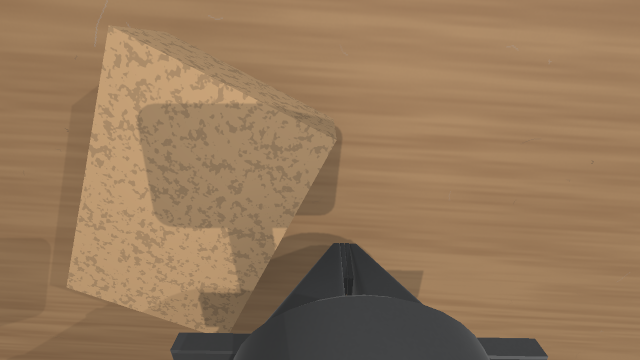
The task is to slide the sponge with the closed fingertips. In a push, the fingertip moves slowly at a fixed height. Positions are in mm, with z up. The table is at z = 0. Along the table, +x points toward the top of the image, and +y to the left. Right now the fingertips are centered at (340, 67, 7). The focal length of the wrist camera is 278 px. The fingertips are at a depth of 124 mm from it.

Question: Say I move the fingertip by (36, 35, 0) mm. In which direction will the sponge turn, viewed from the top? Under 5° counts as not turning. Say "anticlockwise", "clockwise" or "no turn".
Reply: anticlockwise

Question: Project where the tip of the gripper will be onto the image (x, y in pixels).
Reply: (258, 178)
